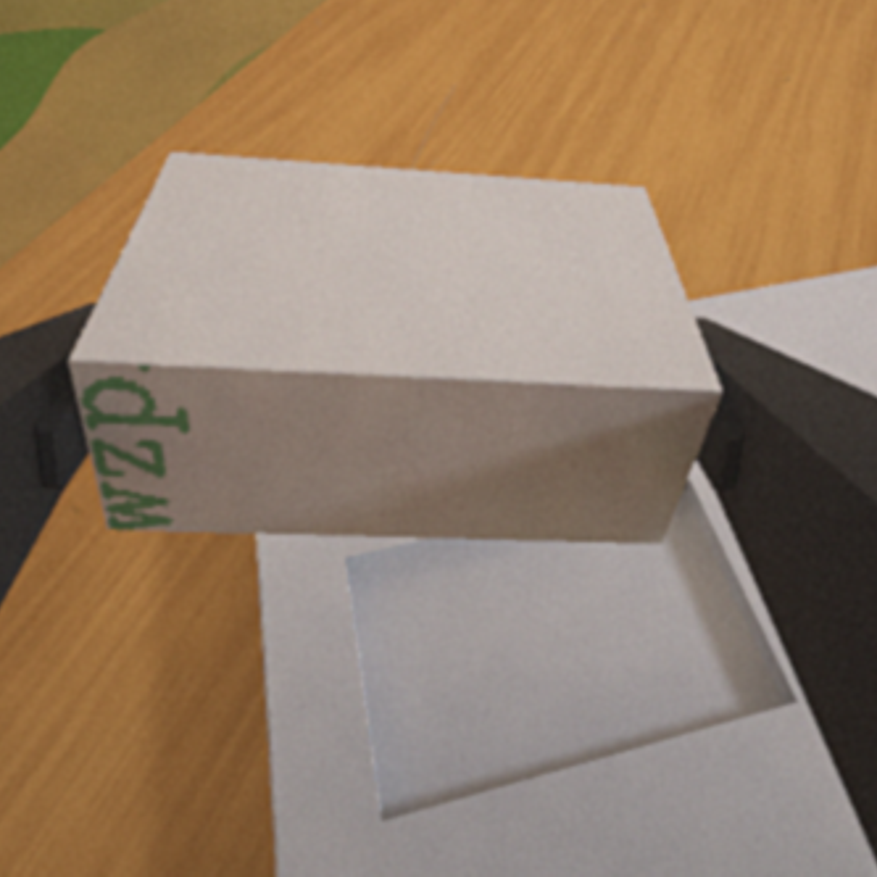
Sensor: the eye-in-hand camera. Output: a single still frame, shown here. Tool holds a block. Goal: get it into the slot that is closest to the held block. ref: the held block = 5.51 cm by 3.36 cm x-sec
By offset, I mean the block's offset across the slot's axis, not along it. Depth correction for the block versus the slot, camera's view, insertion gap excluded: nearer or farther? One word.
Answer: nearer
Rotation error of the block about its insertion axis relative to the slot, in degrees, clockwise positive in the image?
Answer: +12
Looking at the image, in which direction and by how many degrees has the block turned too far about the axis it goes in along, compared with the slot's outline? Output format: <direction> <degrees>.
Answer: clockwise 12
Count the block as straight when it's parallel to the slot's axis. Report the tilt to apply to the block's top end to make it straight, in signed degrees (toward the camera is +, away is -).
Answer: +7°
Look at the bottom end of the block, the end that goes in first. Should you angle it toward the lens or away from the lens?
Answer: away
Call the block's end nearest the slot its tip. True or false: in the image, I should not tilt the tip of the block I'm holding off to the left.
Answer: True
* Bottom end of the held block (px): (399, 412)
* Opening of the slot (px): (558, 625)
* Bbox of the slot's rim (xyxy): [344, 479, 798, 821]
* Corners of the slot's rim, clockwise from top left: (344, 557), (690, 479), (798, 702), (381, 821)
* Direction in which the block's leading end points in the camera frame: [-0.12, 0.80, 0.58]
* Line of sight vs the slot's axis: 24°
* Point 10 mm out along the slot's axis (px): (563, 593)
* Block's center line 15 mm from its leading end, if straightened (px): (391, 325)
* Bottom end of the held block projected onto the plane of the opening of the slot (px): (414, 576)
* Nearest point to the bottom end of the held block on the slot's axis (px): (584, 466)
